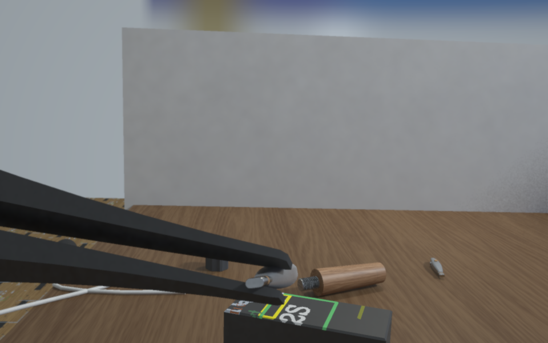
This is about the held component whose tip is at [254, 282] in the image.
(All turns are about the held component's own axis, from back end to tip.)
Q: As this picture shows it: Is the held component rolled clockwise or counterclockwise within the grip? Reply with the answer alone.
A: counterclockwise
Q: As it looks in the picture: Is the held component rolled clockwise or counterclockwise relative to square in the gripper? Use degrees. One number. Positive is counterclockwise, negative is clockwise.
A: 17
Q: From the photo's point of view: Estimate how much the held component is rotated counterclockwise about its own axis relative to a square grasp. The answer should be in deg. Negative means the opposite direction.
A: 17
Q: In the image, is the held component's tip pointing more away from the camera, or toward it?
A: toward
